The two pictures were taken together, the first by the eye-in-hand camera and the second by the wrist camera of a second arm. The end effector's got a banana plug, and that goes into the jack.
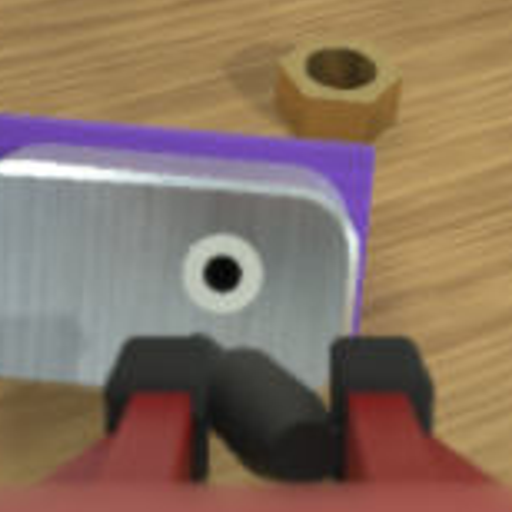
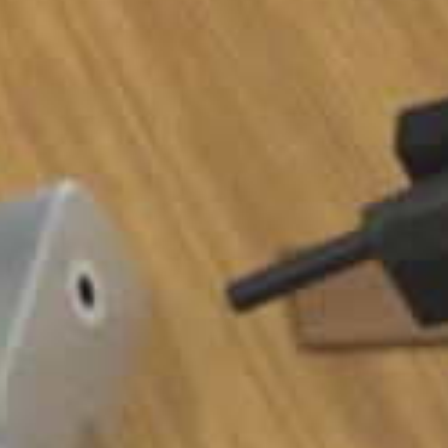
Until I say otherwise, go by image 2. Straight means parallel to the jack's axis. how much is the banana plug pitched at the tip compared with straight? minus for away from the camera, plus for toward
+9.7°
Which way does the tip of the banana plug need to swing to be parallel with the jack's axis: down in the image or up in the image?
up
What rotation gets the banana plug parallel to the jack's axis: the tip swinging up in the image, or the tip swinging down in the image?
up
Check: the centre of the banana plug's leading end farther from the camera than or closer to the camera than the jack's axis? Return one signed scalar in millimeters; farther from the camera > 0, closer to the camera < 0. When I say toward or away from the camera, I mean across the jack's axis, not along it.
2
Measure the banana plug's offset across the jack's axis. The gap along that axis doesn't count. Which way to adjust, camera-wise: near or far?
Near.
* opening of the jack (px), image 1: (222, 273)
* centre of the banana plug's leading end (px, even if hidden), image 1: (197, 352)
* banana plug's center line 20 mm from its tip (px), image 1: (245, 397)
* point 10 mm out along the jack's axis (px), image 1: (219, 289)
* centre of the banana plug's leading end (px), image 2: (229, 301)
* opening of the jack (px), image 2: (86, 291)
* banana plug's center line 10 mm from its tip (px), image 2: (308, 267)
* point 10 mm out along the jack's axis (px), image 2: (159, 275)
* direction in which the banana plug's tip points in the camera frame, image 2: [-0.85, 0.36, 0.38]
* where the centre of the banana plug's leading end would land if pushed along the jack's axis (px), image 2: (102, 328)
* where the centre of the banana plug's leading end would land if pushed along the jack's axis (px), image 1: (204, 318)
